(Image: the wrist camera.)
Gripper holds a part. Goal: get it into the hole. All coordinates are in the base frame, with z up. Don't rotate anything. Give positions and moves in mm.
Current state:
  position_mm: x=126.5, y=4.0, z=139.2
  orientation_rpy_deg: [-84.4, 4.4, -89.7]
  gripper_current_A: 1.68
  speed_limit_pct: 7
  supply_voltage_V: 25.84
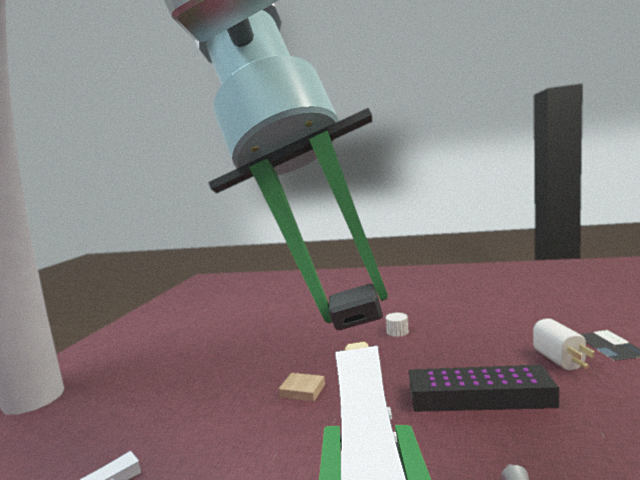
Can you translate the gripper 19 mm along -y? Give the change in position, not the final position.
x=0.0, y=-19.0, z=0.0

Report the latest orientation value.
[-84.4, 4.4, -89.7]
